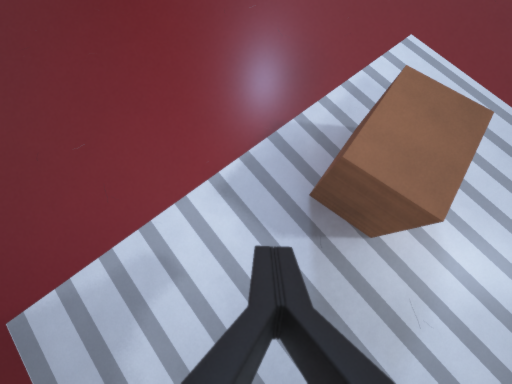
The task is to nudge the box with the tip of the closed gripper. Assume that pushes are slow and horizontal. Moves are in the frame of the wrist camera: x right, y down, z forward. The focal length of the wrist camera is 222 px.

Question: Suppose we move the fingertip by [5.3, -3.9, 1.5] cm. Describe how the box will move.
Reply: It slides along with almost no turn.

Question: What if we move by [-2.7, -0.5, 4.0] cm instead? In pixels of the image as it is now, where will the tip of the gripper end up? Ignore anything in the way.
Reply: [220, 231]

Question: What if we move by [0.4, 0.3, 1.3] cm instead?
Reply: [278, 258]

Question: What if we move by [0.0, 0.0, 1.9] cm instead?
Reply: [269, 249]
